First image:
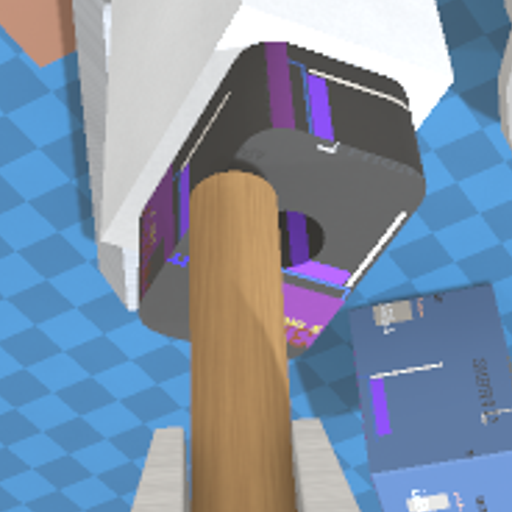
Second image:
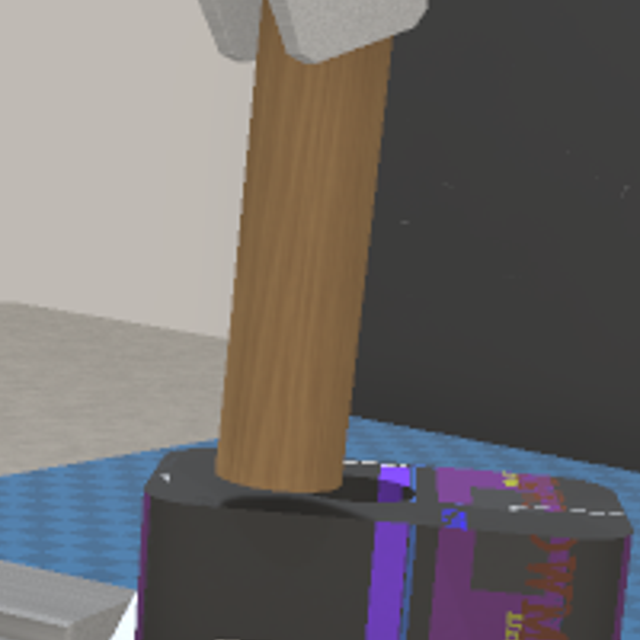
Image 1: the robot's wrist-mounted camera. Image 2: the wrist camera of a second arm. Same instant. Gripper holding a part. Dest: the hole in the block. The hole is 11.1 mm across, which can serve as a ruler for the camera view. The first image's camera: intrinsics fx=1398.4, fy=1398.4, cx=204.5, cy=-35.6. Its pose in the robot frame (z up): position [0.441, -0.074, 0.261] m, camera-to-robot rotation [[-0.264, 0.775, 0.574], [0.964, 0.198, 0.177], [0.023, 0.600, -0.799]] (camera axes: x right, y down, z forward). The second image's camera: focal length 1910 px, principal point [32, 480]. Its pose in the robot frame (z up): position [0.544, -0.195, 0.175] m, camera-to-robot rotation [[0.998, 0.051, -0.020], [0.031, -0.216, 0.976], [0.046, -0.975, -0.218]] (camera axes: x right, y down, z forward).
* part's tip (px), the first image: [233, 201]
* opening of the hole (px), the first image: [282, 240]
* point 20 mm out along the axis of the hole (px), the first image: [293, 368]
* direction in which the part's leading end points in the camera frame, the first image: [-0.01, -0.62, 0.78]
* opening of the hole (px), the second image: [354, 488]
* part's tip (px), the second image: [278, 477]
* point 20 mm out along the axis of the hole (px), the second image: [373, 268]
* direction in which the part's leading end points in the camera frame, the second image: [-0.08, 0.97, 0.22]
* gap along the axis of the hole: 2.6 mm
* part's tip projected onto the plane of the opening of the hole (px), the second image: [275, 507]
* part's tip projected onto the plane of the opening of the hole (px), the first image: [232, 186]
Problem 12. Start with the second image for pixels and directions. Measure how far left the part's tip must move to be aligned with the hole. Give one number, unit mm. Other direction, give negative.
-6.8
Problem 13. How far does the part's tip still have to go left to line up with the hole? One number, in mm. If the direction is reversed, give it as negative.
-6.8
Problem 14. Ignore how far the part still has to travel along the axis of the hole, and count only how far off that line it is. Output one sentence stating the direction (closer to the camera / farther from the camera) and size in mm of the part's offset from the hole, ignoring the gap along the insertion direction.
The part is 10.0 mm closer to the camera.
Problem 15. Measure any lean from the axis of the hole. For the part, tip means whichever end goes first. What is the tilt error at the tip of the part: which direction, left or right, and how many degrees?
Left, 1.7°
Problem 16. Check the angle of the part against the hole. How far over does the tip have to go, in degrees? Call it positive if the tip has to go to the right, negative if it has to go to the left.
+1.7°
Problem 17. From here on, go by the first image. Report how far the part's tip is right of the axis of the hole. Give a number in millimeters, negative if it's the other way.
-5.8
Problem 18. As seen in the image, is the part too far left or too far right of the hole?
Too far left
